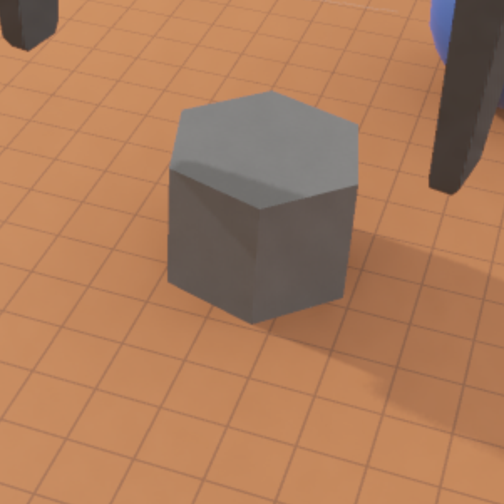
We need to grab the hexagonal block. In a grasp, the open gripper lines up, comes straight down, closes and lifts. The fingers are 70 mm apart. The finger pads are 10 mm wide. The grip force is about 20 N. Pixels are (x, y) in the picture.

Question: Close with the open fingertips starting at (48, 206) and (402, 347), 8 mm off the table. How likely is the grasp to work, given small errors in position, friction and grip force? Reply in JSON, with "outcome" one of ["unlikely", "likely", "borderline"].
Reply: {"outcome": "unlikely"}
